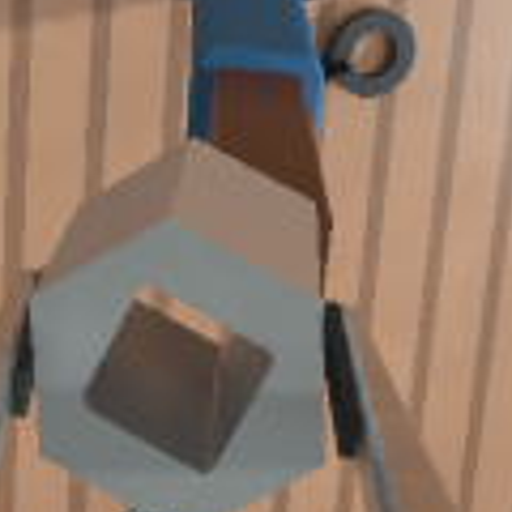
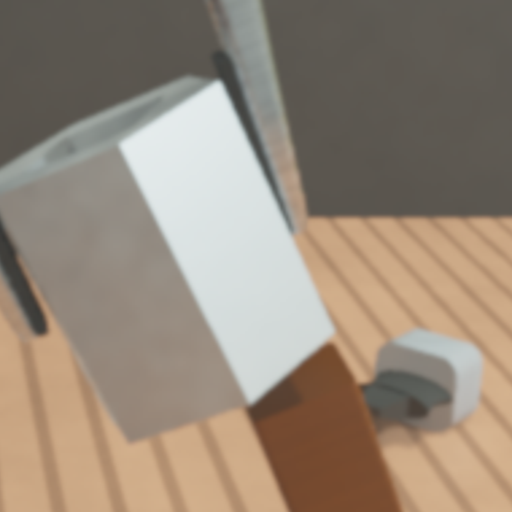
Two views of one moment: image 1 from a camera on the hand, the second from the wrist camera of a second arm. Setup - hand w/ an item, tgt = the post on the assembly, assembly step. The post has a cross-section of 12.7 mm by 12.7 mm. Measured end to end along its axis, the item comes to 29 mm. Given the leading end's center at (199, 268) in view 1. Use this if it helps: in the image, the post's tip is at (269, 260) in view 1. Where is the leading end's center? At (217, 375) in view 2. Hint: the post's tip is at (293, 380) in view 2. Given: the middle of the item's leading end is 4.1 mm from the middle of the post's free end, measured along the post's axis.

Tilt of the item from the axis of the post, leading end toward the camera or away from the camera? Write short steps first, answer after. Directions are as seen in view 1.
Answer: If it were straight, the item would be seen about 26° from end-on
It's seen about 20° from end-on
Its back end leans 26 - 20 = 6° toward the camera, so its leading end points away from the camera
So: Away

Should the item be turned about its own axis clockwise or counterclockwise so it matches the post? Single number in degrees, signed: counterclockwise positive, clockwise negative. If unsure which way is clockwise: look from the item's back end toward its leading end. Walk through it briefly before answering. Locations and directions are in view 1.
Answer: Across its leading end, its midline runs from (87, 207) to (313, 330)
Matched to the post, that would run from (74, 250) to (327, 287)
So it's rolled about 22° clockwise
So: 22

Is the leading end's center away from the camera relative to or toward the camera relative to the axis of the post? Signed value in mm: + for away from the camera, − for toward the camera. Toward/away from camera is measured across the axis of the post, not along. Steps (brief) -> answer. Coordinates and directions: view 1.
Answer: View 1: leading end at (199, 268), post at (269, 260)
View 2: leading end at (217, 375), post at (293, 380)
Let g be the gap along the axis, d the offset away from view 1's camera, and s the offset to the right in view 1
s ≈ -7.6 mm
In view 1 it looks 0.3 mm out along the axis: 0.44 g + 0.9 d + 0.05 s = 0.3
In view 2 it looks 3.6 mm out along the axis: 0.91 g - 0.41 d + 0.08 s = 3.6
Solving: g = 4.1 mm, d = -1.2 mm
So: -1.2

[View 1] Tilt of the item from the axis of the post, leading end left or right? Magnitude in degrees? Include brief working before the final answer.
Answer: Leading end at (199, 268)
20 mm back along its center line: (184, 340)
If it were straight, that would be at (198, 364)
The difference has a component of 12.4 px left
At about 10.66 px/mm, that's 12.4 / 10.66 = 1.2 mm
Its back end leans asin(1.2 / 20) = 3° that way, so its leading end points right
So: Right, 3°

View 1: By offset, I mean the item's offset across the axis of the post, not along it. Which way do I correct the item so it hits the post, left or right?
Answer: right

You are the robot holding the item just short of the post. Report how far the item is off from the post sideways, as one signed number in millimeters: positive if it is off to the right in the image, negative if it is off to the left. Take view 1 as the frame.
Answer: -7.6 mm

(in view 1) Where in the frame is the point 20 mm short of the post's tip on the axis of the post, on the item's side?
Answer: (278, 353)

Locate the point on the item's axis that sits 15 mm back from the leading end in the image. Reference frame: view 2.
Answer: (156, 255)

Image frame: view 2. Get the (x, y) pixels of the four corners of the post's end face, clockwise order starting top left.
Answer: (233, 380), (333, 340), (358, 381), (251, 424)

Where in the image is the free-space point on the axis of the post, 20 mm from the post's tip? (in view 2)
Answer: (231, 220)

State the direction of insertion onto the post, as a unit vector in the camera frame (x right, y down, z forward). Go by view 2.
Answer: [0.30, 0.79, 0.54]

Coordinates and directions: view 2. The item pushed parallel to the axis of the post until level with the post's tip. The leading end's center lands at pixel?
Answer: (230, 405)

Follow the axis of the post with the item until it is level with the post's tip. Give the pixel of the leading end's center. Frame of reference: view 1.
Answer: (199, 251)
